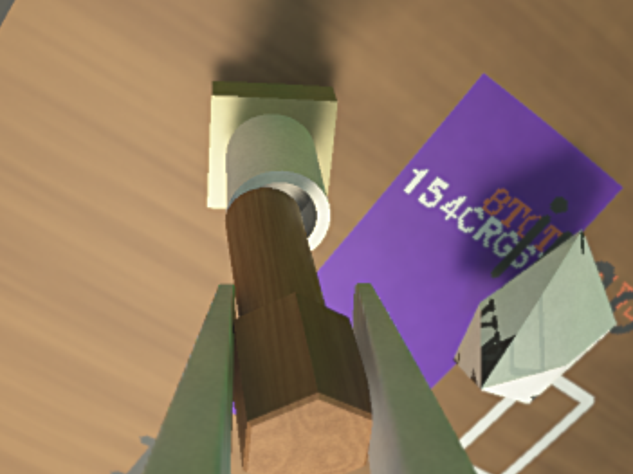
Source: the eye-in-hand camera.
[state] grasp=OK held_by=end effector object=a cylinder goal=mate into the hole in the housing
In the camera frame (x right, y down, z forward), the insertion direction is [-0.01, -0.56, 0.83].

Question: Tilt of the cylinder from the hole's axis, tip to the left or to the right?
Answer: Left
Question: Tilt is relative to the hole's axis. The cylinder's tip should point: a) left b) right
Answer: b
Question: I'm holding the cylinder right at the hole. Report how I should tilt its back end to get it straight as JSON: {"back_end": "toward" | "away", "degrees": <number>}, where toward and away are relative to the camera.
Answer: {"back_end": "toward", "degrees": 6}
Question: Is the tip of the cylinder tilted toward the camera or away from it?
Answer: toward
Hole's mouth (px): [278, 217]
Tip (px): [262, 219]
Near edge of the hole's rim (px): [274, 182]
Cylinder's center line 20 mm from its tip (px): [279, 298]
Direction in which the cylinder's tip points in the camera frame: [-0.09, -0.63, 0.77]
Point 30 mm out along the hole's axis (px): [290, 326]
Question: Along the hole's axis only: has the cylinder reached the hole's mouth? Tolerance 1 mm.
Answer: Yes
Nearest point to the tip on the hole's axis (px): [278, 220]
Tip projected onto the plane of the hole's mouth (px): [262, 216]
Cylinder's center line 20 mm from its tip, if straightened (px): [268, 287]
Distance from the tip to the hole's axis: 2.5 mm
